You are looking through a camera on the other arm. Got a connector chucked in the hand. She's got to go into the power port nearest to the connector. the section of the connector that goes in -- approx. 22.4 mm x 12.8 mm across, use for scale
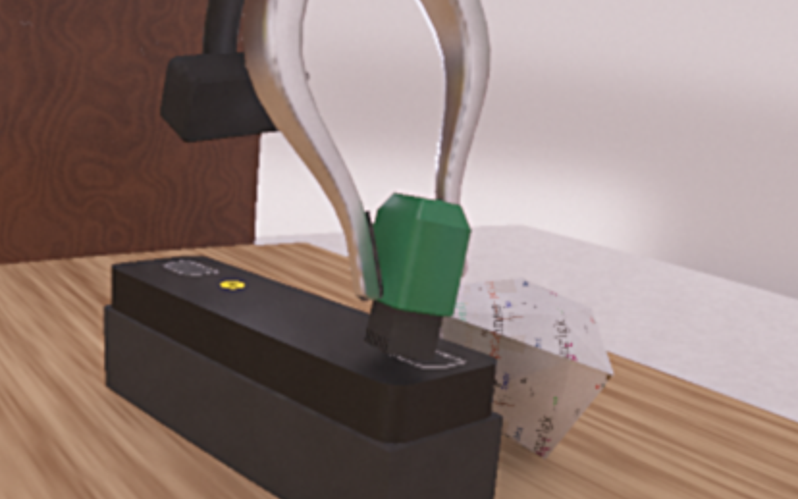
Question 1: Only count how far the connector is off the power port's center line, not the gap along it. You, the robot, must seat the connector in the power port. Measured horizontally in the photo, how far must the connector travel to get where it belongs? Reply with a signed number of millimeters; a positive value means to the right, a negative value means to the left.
+7 mm
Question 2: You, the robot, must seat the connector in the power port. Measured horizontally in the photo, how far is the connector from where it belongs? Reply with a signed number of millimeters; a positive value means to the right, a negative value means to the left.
-7 mm
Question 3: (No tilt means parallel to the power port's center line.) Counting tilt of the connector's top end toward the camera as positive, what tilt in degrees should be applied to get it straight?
8°
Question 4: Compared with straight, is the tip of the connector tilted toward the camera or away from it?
The tip is tilted 8° toward the camera.
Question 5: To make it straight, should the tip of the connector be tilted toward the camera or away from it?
The tip should be tilted 8° away from the camera.
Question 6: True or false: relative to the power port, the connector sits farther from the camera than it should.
False
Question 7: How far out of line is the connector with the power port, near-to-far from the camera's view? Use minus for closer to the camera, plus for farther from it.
-9 mm
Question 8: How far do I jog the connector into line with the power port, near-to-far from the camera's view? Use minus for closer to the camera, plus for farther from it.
+9 mm
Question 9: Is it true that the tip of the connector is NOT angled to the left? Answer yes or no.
no
